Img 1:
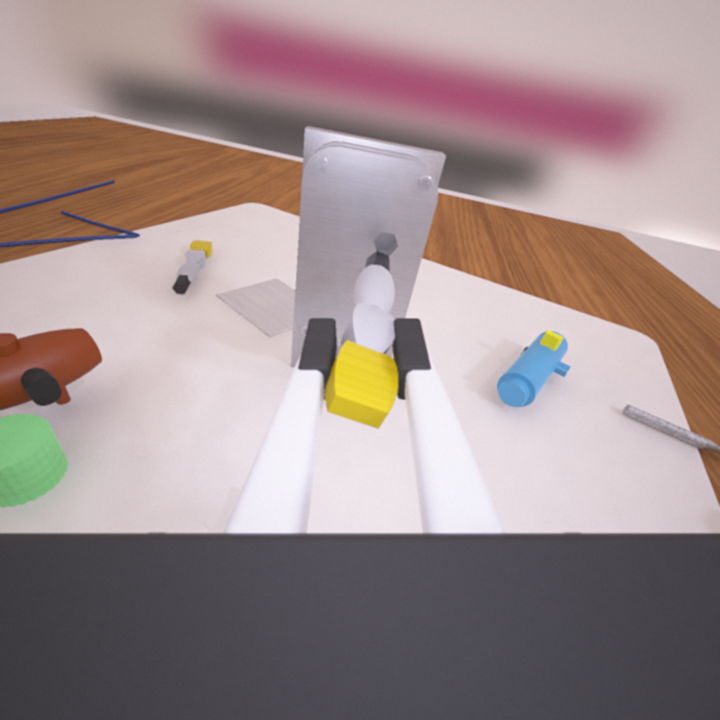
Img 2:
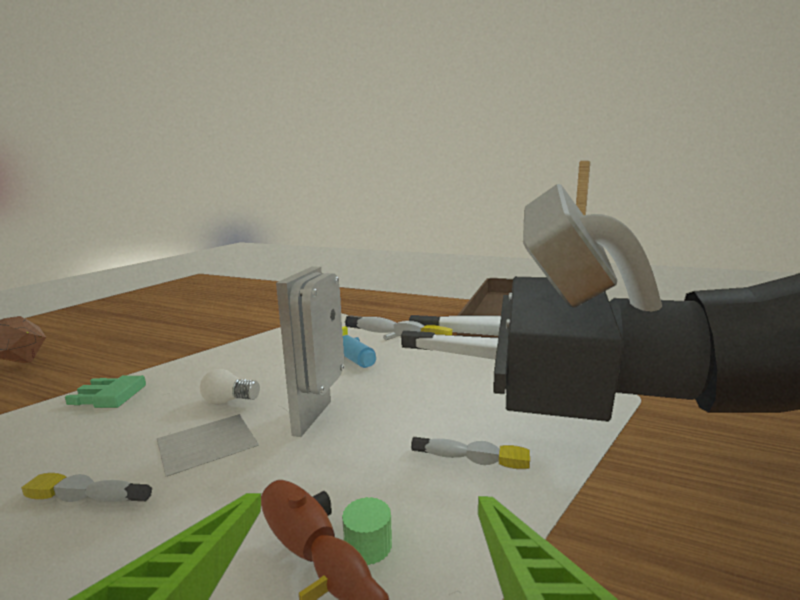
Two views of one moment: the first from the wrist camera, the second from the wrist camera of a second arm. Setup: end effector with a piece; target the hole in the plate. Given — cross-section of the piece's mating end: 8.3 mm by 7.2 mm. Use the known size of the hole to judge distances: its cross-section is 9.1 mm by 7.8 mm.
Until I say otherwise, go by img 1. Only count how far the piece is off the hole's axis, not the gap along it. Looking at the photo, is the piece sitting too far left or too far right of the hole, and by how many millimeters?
Too far left, 3 mm

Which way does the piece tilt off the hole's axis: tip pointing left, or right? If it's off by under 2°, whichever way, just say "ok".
right

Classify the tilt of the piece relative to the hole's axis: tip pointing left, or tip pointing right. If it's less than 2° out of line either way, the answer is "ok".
right

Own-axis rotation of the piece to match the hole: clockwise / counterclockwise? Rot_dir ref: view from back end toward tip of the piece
counterclockwise

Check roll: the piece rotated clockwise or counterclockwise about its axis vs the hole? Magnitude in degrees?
clockwise, 12°

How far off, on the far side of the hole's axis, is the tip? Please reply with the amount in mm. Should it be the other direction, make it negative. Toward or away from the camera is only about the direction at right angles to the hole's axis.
2

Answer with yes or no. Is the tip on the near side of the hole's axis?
no

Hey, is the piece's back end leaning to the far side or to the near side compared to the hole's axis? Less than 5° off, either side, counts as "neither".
neither

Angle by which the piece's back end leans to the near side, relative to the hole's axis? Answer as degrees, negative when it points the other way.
0
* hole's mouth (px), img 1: [385, 244]
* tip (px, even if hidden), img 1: [378, 262]
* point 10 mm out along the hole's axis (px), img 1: [387, 255]
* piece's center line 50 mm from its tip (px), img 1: [365, 355]
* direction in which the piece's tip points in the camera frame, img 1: [0.09, -0.61, 0.79]
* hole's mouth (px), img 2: [332, 315]
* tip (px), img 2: [347, 321]
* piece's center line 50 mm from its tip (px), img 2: [422, 330]
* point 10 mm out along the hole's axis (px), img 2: [347, 316]
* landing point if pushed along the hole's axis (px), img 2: [331, 320]
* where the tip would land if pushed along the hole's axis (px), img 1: [377, 250]

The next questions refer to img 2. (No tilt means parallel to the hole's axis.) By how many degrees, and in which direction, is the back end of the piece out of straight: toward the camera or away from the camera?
4°, toward the camera

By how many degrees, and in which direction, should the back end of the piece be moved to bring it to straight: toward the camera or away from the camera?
4°, away from the camera
